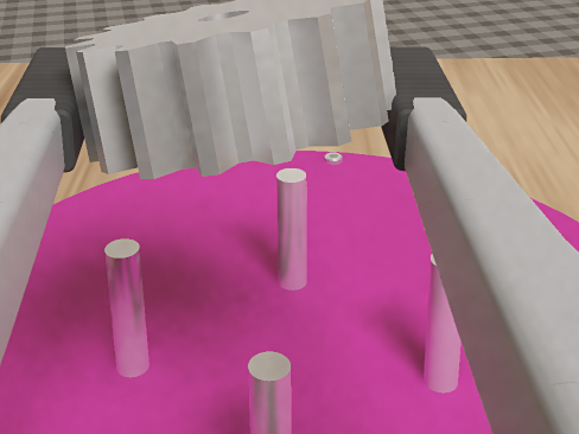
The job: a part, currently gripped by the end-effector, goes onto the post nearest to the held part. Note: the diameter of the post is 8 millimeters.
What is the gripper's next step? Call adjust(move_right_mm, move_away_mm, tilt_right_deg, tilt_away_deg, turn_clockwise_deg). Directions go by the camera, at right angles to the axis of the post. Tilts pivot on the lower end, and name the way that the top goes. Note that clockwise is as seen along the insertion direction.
adjust(3.4, 4.3, 8, -11, 0)
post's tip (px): (269, 365)
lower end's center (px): (243, 125)
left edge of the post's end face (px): (248, 366)
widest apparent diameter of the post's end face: 43 px
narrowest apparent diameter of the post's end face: 29 px
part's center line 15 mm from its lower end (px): (226, 35)
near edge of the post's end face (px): (270, 380)
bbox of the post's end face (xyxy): [248, 351, 290, 380]
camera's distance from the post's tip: 17.1 cm
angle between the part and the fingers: 104 degrees
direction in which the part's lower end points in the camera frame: [0.17, 0.97, 0.17]
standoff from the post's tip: 52 mm
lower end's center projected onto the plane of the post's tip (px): (251, 382)
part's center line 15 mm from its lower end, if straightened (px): (240, 38)
